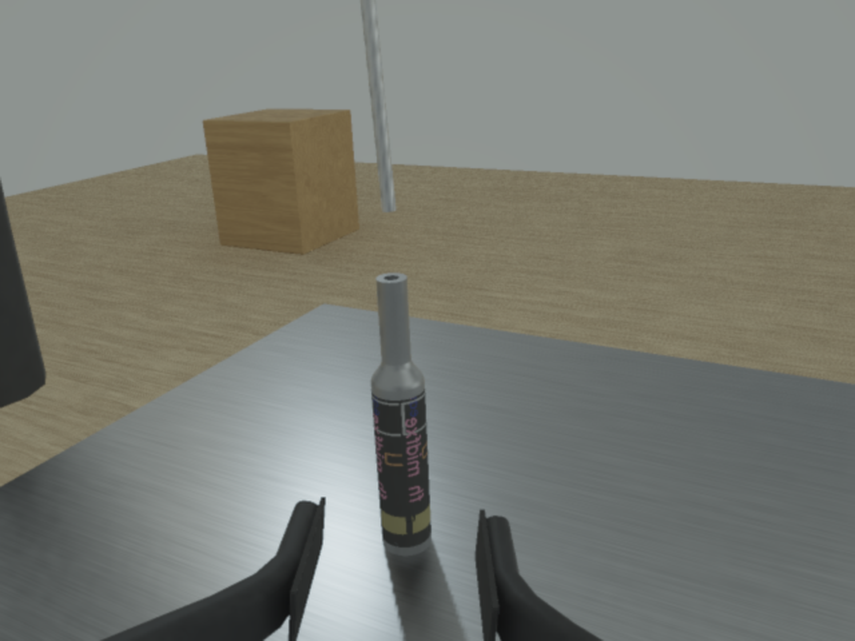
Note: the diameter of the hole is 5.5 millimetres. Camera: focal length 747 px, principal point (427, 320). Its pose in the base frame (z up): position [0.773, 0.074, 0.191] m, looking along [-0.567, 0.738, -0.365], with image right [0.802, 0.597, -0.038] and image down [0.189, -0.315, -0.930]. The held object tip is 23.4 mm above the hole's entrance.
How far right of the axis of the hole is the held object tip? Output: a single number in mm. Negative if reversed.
0.5

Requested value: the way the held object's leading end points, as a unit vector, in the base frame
[0.05, 0.01, -1.00]

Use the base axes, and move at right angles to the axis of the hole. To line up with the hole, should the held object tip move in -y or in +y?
-y

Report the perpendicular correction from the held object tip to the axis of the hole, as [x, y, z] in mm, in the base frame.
[0.2, -1.1, 0.0]

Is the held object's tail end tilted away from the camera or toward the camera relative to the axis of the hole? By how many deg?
away, 1°

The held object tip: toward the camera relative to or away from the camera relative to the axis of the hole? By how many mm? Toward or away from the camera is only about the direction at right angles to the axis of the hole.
away, 0.9 mm

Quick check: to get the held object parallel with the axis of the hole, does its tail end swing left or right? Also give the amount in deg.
right, 2°

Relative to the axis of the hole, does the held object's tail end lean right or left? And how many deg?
left, 2°

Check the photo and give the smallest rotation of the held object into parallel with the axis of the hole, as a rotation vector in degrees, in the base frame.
[-1, 3, 0]
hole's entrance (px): (391, 277)
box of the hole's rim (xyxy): [383, 275, 399, 280]
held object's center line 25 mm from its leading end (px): (381, 134)
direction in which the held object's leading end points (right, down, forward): [0.08, 0.93, 0.35]
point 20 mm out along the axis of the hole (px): (388, 221)
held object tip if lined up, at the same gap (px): (387, 211)
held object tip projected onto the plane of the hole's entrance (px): (393, 276)
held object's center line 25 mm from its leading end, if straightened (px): (384, 134)
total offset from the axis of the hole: 1.1 mm
